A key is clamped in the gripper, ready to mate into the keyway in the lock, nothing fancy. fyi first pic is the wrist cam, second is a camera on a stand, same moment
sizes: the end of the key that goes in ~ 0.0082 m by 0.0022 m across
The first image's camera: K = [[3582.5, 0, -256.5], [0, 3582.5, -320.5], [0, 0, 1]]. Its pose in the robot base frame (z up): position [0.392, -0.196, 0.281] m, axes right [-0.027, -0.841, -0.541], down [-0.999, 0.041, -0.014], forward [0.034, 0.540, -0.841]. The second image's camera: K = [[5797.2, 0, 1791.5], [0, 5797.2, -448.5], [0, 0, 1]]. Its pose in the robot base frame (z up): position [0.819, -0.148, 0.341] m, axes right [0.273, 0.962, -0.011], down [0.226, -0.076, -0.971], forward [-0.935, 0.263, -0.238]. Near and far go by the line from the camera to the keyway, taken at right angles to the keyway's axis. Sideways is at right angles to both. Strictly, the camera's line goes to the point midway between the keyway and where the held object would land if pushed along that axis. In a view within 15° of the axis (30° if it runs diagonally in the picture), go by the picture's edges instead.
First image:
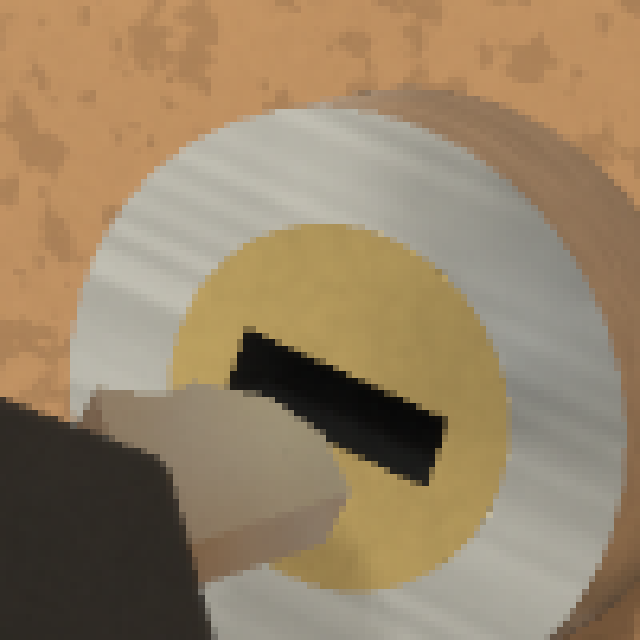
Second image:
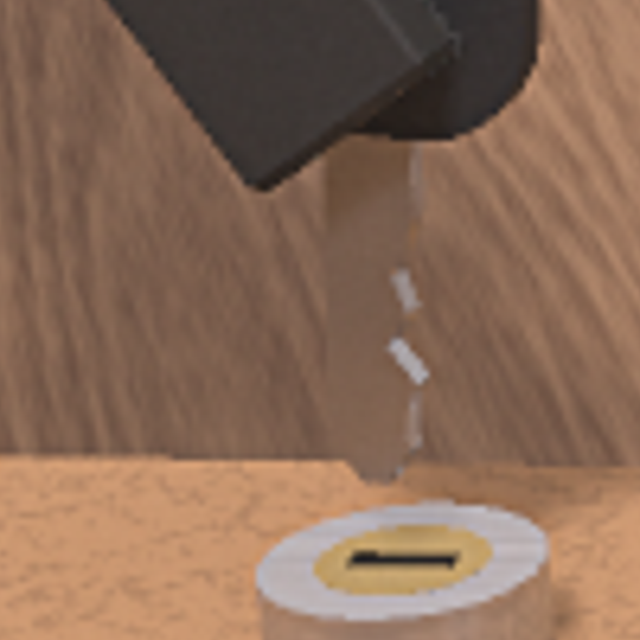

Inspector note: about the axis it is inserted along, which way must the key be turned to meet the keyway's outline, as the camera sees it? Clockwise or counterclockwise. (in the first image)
counterclockwise

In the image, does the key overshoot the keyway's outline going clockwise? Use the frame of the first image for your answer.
Yes.

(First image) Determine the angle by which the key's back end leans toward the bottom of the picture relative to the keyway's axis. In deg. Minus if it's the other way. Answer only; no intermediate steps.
-3

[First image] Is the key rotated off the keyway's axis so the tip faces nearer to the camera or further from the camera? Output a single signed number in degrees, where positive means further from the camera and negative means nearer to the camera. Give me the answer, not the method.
-2

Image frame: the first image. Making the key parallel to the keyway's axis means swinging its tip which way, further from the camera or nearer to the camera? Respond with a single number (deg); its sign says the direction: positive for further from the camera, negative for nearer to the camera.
2

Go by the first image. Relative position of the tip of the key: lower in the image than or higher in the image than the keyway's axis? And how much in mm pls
1 mm lower
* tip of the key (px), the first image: (285, 441)
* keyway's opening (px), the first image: (335, 406)
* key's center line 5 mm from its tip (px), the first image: (221, 460)
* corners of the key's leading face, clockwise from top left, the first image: (271, 398), (324, 435), (298, 485), (246, 447)
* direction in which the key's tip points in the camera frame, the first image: [0.58, 0.04, 0.81]
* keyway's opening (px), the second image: (403, 560)
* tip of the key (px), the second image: (382, 477)
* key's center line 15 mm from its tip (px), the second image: (378, 304)
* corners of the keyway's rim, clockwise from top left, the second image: (355, 552), (461, 554), (451, 568), (343, 566)
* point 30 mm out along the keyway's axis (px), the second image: (377, 210)
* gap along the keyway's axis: 7 mm
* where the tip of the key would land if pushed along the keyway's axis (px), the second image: (388, 561)
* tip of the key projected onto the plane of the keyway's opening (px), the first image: (363, 410)
